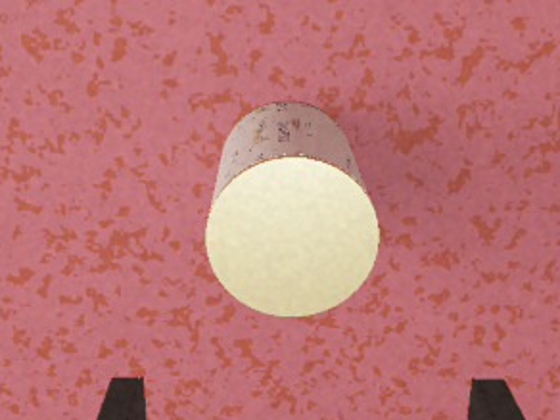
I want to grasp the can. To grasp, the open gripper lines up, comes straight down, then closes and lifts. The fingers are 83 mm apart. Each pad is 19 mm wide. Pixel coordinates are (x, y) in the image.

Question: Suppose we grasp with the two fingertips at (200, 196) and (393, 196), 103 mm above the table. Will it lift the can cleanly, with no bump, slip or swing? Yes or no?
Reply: Yes
